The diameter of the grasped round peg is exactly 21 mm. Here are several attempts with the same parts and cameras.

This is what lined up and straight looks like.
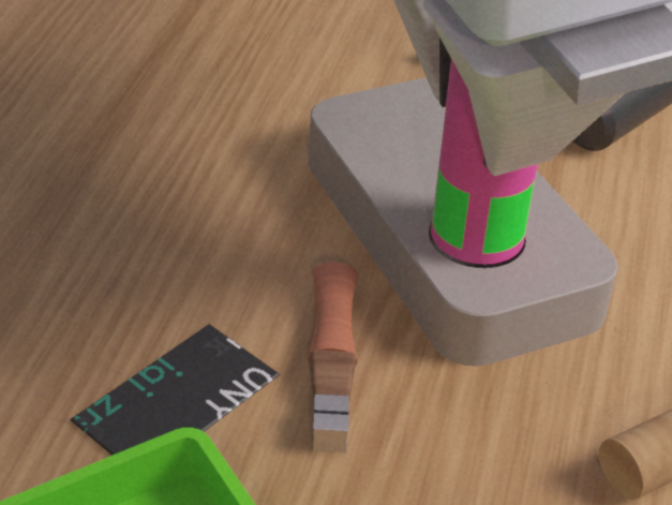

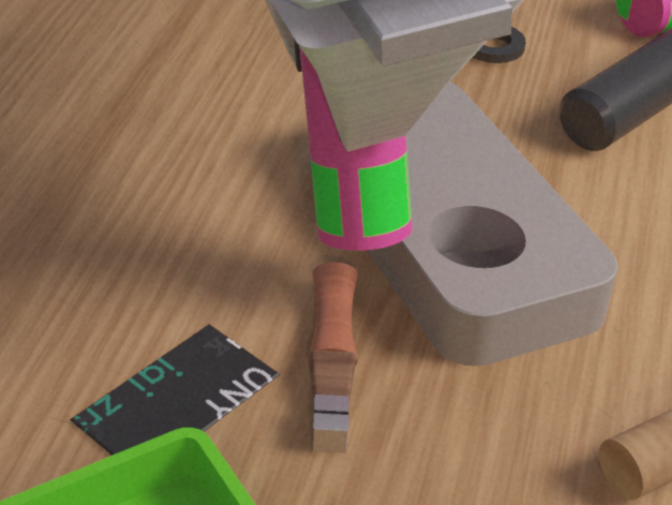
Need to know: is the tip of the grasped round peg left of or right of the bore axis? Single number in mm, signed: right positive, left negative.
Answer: -25.0
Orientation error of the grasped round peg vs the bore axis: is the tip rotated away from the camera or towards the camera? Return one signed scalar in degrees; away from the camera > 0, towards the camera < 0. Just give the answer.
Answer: -16

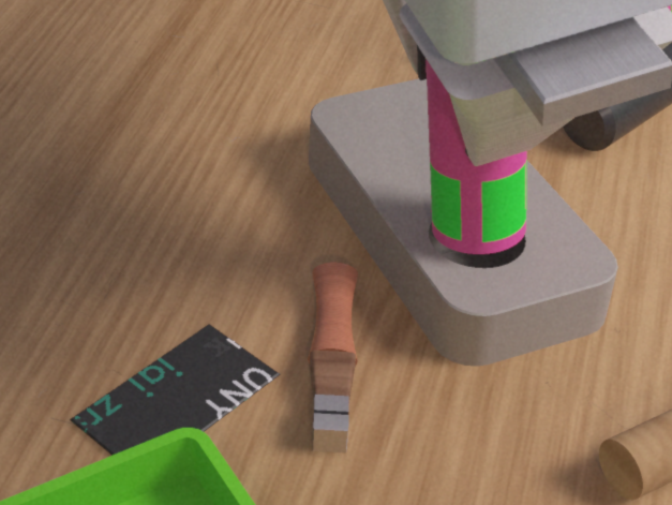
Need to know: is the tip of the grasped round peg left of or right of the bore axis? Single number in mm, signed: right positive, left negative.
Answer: 0.1
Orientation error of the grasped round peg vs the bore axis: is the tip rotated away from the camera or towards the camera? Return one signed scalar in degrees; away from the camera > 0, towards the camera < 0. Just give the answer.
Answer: -4

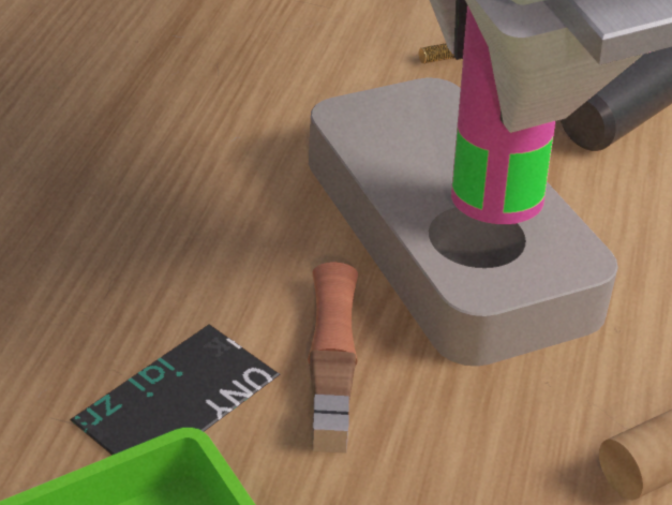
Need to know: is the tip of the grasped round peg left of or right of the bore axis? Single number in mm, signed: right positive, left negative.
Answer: 3.2
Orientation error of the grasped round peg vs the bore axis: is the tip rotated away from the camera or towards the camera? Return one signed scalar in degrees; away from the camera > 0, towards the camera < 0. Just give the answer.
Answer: -3

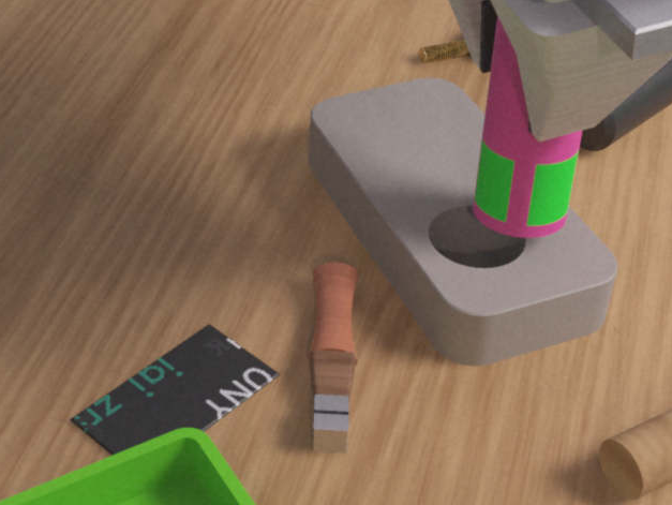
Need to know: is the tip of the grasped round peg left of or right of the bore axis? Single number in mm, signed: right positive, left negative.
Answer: 8.5
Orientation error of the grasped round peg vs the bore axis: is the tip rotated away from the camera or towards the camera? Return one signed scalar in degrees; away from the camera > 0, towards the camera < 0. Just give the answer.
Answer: -6
